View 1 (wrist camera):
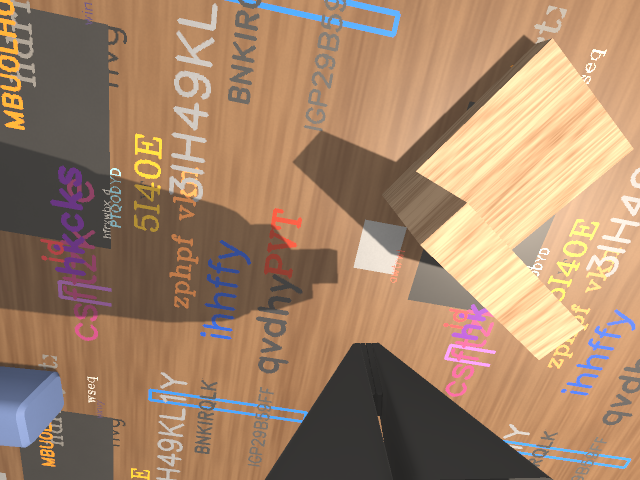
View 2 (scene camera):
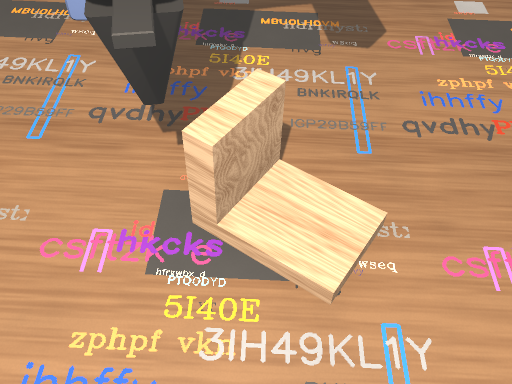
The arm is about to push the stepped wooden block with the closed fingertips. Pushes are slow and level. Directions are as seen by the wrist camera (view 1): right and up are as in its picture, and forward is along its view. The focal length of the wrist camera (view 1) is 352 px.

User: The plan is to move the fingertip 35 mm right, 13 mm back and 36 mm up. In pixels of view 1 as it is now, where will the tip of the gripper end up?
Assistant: (474, 257)

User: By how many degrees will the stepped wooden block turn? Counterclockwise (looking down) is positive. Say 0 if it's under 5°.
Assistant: 0
